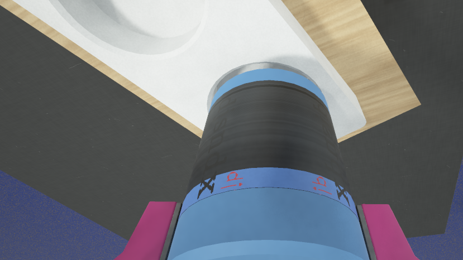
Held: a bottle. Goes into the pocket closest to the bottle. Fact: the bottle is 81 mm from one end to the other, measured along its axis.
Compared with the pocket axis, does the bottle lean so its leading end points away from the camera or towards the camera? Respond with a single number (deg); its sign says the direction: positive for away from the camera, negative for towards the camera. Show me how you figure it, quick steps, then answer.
If it were straight, the bottle would be seen about 44° from end-on
It's seen about 43° from end-on
Its tail end leans 44 - 43 = 1° towards the camera, so its leading end points away from the camera
Answer: 1

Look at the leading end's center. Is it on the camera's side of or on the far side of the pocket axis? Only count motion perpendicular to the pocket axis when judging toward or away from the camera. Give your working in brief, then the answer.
Leading end at (269, 114), pocket at (265, 112)
Gap along the axis ≈ 13.5 mm
Pushed straight in, it lands at (269, 97)
Its miss has a component of 14.9 px towards the camera
Scale that way ≈ 1.37 px/mm
Offset = 14.9 / 1.37 = 10.9 mm
Answer: Camera's side
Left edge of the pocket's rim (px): (211, 110)
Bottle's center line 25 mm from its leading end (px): (269, 156)
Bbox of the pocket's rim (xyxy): [210, 65, 321, 147]
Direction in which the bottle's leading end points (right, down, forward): [0.01, -0.64, 0.77]
